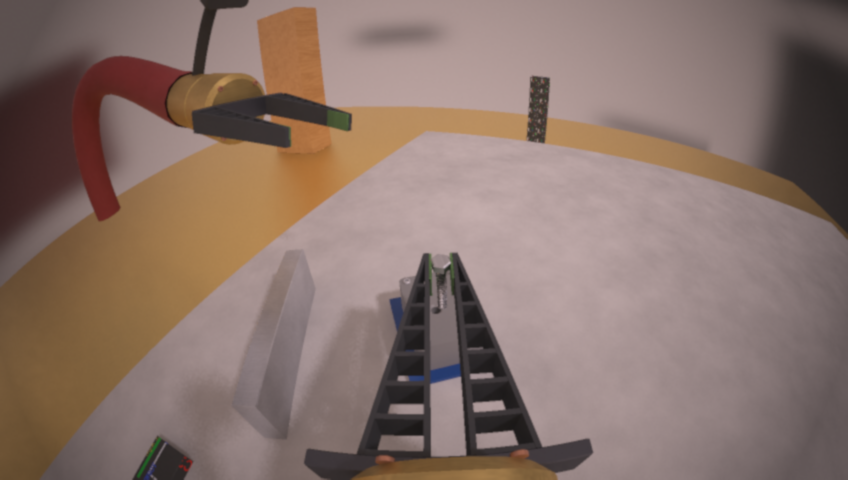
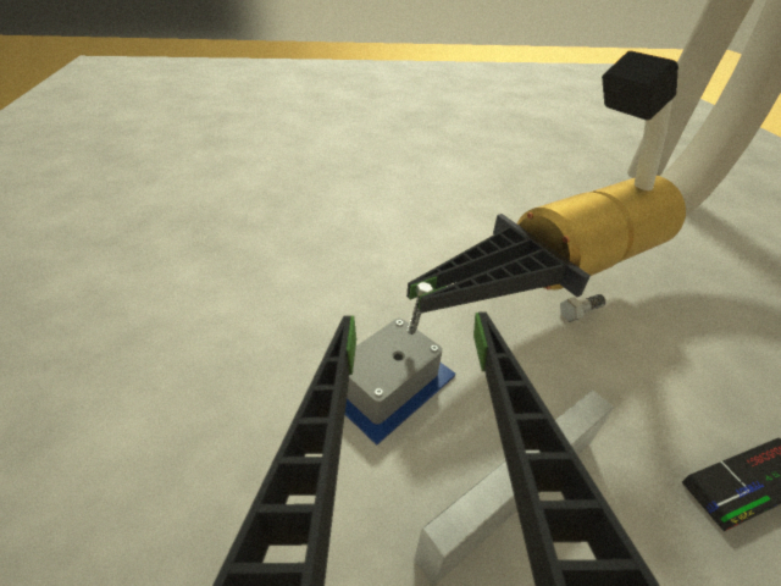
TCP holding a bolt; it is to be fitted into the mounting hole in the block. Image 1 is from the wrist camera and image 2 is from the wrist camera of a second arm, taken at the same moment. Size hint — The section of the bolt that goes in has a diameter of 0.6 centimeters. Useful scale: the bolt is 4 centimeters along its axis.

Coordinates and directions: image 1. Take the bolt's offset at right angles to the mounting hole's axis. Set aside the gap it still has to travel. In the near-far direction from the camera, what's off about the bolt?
It's too near the camera.

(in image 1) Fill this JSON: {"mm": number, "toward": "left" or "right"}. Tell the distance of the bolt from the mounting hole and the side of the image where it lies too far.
{"mm": 4.1, "toward": "right"}

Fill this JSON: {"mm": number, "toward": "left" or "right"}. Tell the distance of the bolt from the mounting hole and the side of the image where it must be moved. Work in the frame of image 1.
{"mm": 4.1, "toward": "left"}

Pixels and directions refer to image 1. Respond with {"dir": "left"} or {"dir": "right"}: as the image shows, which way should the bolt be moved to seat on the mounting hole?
{"dir": "left"}

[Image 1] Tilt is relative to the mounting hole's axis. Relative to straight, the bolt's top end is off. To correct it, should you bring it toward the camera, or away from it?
away
